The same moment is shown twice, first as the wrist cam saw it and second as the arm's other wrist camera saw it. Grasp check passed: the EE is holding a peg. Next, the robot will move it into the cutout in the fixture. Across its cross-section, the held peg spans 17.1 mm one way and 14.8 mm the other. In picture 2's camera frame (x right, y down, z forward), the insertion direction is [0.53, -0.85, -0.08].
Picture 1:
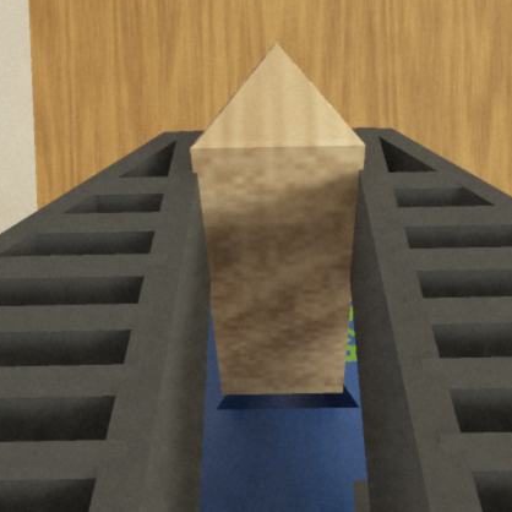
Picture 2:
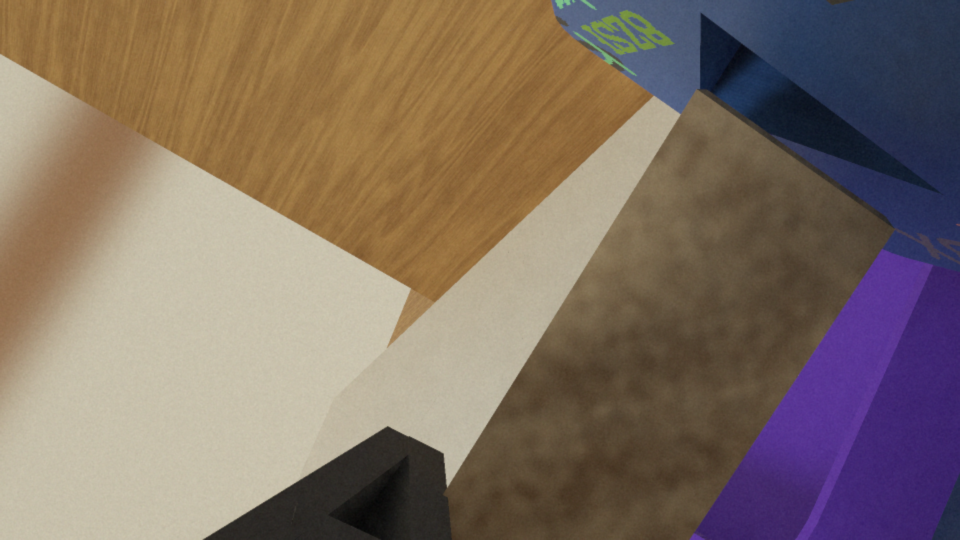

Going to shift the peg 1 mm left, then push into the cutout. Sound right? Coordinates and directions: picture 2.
Yes. It's already straight, so go ahead.
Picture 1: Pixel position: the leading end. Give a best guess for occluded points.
[281, 363]
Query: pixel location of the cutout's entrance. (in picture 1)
[287, 370]
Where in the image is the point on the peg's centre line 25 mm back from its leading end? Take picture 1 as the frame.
[280, 270]
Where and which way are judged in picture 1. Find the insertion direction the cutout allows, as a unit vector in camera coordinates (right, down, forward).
[0.00, 0.62, 0.78]
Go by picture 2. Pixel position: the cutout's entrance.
[776, 108]
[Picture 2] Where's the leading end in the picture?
[763, 151]
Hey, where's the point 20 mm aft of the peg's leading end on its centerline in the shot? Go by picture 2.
[609, 391]
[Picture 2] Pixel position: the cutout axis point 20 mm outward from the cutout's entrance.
[620, 349]
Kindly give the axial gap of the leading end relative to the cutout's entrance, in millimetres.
3
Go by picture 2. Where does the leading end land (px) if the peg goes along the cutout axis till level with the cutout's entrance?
[787, 114]
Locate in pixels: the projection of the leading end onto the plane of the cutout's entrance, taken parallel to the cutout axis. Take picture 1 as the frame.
[281, 373]
